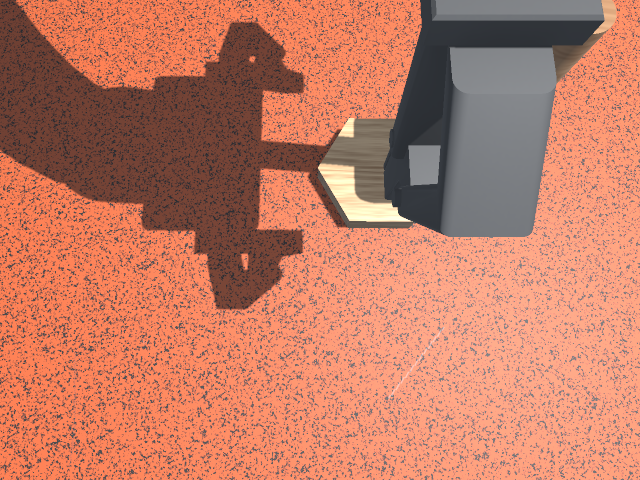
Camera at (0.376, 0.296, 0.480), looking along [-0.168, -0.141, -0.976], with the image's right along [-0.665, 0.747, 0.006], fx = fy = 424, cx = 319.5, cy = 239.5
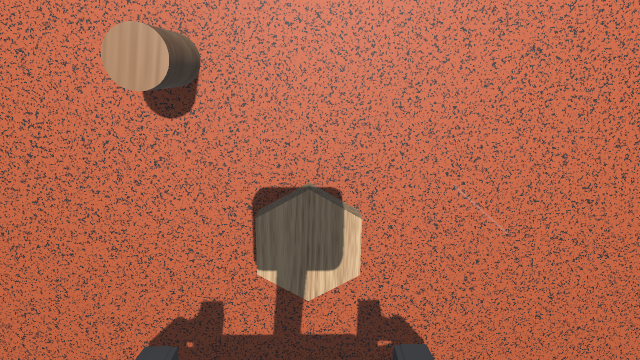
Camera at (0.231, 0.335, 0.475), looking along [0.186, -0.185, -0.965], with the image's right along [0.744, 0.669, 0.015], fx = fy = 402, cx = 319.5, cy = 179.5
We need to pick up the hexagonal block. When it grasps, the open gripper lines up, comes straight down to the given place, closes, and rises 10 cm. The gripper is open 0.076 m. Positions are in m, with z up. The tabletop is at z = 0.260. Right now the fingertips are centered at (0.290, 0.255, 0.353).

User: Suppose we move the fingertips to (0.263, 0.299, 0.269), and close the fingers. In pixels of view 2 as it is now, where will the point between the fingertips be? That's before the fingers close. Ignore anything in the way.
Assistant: (312, 165)

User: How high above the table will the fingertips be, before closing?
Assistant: 0.009 m

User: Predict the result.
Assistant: The fingers miss it, and close on air.

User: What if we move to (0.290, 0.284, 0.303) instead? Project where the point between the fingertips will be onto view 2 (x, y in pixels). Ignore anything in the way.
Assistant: (333, 245)

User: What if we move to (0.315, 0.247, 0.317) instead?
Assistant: (321, 346)

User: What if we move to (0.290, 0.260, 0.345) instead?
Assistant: (297, 334)
